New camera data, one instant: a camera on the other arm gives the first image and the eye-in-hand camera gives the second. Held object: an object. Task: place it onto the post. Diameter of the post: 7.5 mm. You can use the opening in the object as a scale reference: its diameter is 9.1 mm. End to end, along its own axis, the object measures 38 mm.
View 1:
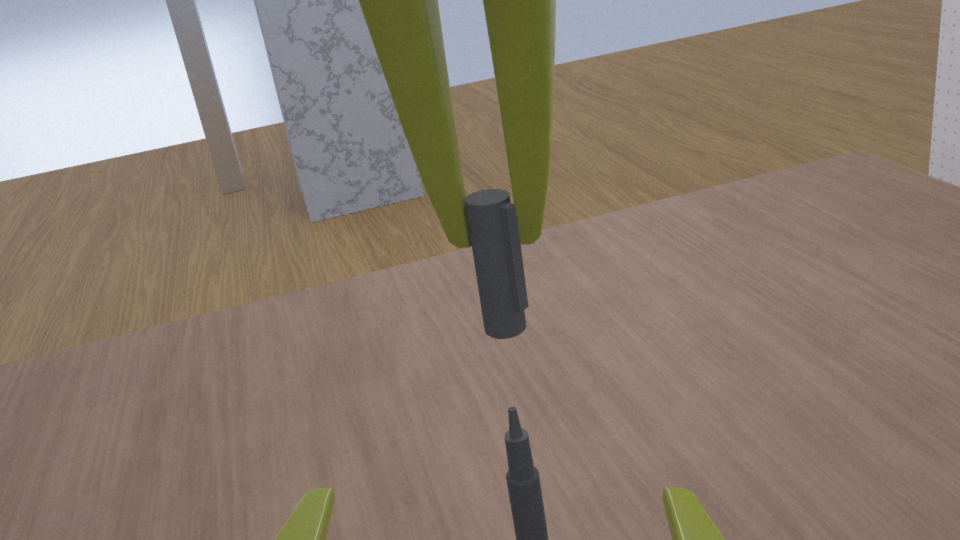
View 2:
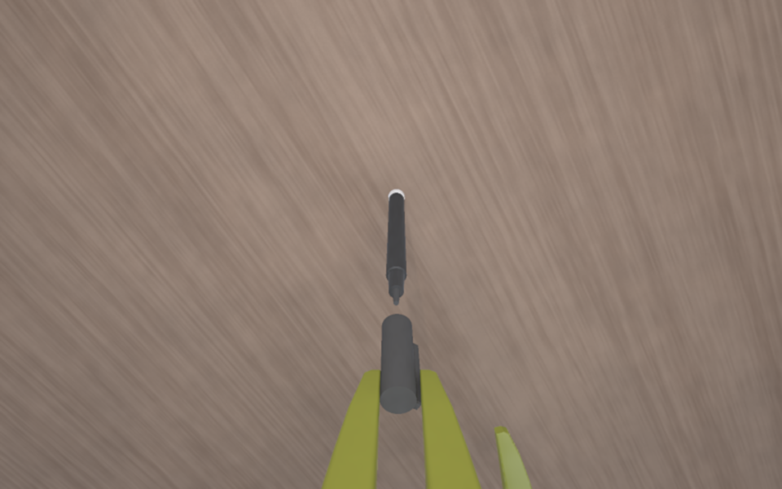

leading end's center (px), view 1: (505, 328)
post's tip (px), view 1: (512, 408)
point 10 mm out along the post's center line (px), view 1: (507, 378)
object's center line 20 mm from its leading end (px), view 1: (496, 261)
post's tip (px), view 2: (396, 303)
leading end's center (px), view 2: (396, 325)
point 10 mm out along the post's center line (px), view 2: (396, 317)
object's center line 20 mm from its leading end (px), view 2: (397, 361)
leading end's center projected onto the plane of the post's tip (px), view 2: (396, 293)
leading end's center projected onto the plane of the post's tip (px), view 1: (516, 398)

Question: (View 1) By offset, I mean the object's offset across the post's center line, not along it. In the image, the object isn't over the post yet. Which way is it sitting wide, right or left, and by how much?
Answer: Right, 1.6 mm

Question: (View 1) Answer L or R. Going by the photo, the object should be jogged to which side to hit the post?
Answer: L

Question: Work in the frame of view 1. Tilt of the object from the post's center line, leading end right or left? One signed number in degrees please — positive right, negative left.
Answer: -1

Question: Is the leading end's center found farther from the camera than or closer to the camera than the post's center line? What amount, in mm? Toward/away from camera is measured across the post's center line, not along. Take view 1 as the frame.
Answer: 4.7 mm farther

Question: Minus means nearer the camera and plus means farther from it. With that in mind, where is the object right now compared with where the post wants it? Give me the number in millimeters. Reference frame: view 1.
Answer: +4.7 mm

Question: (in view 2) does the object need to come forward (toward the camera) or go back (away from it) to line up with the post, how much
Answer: back, 4.9 mm

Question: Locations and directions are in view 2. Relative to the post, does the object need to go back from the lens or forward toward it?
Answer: Back from the lens, 4.9 mm.
